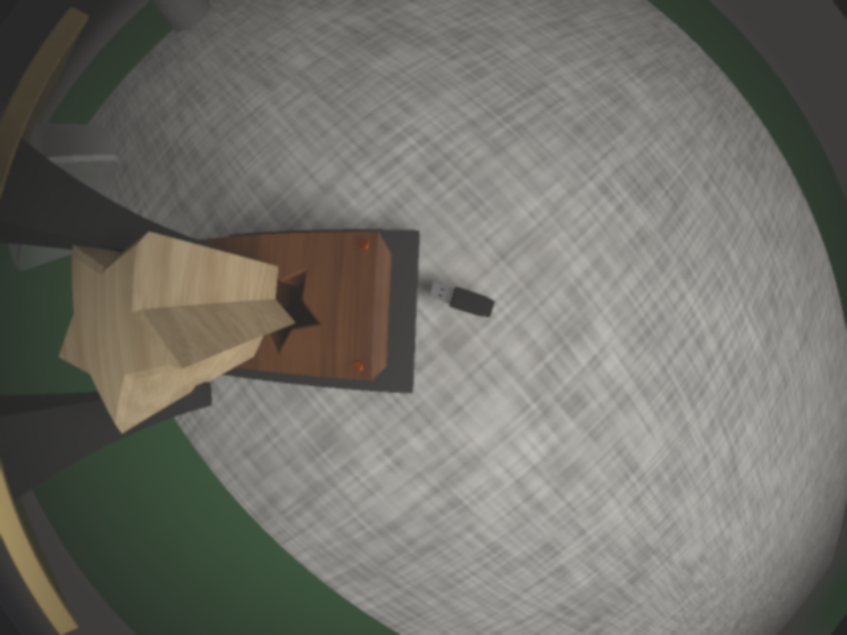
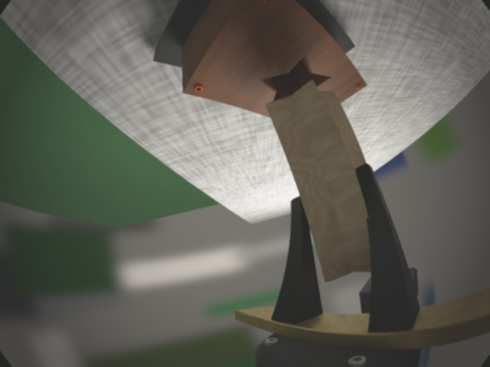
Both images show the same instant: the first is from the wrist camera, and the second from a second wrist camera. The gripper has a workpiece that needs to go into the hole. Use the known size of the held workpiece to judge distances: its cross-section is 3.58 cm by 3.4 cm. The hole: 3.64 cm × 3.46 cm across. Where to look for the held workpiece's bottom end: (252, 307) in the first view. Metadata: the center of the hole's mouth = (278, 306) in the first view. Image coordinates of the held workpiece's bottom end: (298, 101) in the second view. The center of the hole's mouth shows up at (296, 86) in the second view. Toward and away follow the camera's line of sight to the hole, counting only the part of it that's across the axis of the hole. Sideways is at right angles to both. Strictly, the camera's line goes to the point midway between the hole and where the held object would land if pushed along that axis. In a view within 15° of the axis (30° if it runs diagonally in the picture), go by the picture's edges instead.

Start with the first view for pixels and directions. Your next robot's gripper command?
Tilt the workpiece's tail end 4° up in the image and 11° farther from the camera, pivoting on its tip. Twist it 2° clockwise, as seen from its tail end. Move the workpiece 1 mm up in the image and 5 mm closer to the camera. Then guide it straight in.
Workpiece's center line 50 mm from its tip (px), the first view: (183, 316)
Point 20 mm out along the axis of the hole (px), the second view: (311, 115)
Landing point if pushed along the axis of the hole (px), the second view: (288, 83)
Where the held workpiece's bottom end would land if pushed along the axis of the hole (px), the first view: (268, 308)
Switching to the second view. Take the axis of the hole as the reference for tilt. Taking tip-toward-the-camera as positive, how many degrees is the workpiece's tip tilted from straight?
12 degrees
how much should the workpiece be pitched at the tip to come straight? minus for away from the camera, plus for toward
-12°
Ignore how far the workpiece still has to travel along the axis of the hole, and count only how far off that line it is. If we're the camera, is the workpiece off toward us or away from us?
toward us
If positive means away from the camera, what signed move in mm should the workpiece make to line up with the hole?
+4 mm
